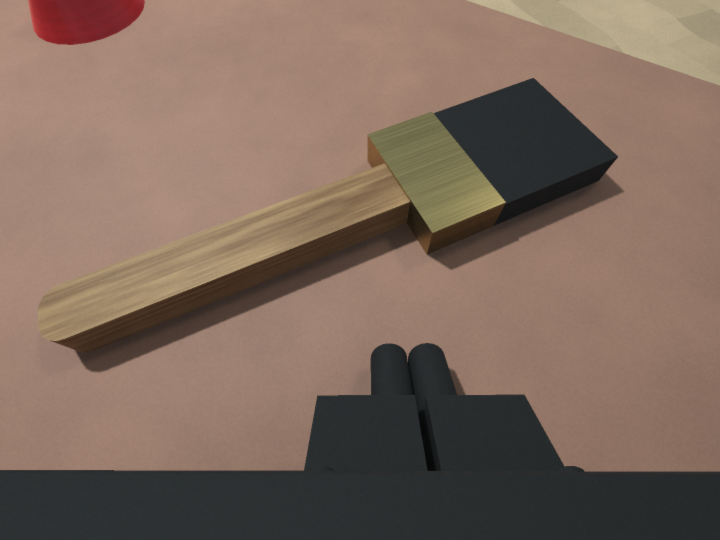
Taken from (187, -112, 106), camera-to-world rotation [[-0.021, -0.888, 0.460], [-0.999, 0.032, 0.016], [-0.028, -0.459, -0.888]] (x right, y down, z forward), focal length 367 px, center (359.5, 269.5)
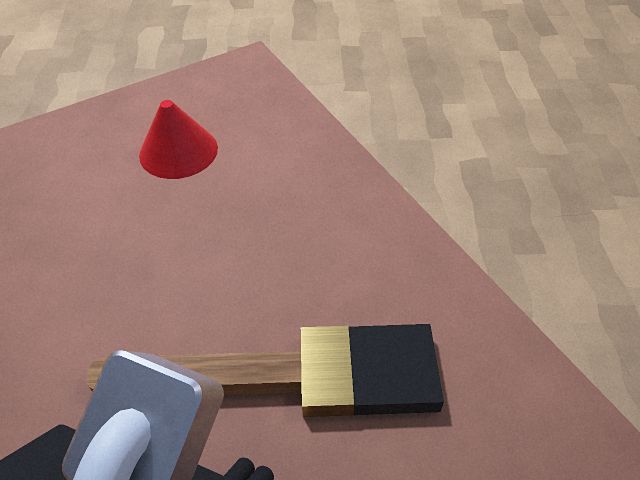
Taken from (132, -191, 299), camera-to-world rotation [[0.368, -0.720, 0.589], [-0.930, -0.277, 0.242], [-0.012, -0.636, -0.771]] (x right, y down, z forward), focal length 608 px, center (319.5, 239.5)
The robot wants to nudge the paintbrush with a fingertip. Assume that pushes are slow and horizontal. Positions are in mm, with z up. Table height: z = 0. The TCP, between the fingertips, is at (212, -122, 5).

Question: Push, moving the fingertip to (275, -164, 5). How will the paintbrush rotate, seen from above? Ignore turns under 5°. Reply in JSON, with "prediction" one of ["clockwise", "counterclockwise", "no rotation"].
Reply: {"prediction": "counterclockwise"}

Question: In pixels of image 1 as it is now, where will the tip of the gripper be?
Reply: (512, 176)

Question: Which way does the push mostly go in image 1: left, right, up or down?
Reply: up

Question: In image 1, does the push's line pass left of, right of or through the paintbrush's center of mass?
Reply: Right of it

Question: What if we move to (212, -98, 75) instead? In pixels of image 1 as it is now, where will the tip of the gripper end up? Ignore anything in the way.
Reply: (234, 200)

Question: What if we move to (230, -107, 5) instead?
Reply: (351, 297)

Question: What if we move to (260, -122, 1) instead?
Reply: (394, 221)

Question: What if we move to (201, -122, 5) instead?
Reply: (410, 399)
